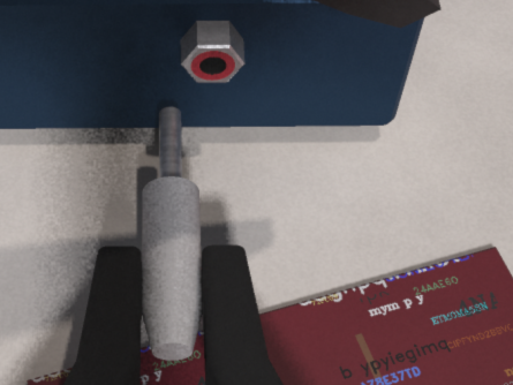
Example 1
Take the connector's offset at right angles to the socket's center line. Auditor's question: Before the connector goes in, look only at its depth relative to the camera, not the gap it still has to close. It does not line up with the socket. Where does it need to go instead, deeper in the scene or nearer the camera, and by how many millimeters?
Nearer the camera, 10 mm
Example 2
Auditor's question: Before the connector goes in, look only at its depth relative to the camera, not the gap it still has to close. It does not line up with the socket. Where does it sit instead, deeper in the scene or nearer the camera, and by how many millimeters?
Deeper in the scene, 10 mm
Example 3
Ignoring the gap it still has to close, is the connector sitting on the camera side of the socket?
No
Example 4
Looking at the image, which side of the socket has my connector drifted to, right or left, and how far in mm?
Left, 8 mm
